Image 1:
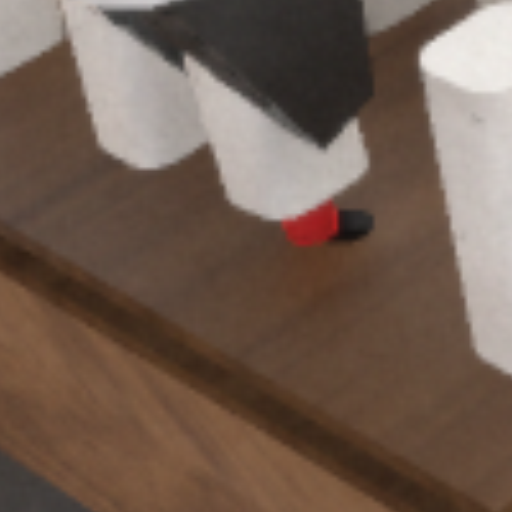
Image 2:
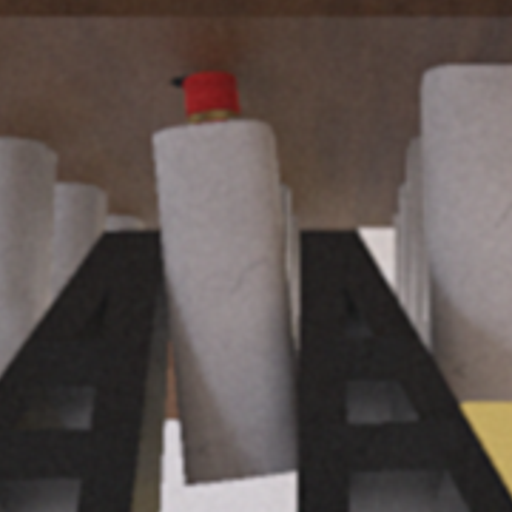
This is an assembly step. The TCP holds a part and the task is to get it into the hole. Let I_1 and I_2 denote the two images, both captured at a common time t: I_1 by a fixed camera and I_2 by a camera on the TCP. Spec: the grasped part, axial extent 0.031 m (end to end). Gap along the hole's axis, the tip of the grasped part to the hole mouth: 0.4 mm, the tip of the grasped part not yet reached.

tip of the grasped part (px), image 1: (313, 230)
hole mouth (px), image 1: (346, 226)
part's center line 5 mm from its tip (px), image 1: (297, 178)
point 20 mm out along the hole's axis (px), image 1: (300, 14)
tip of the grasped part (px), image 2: (210, 79)
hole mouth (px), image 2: (197, 83)
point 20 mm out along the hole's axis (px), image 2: (193, 330)
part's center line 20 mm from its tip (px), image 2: (234, 331)
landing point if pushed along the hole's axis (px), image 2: (210, 75)
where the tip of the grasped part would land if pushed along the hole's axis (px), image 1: (314, 234)
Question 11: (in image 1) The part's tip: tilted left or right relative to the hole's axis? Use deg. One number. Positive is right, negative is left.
+3.5
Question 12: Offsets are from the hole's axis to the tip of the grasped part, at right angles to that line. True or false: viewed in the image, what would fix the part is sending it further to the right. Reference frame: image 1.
True
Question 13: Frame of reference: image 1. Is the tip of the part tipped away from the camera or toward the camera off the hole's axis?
toward
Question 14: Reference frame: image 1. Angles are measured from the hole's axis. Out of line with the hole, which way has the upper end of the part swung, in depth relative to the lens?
Away from the lens
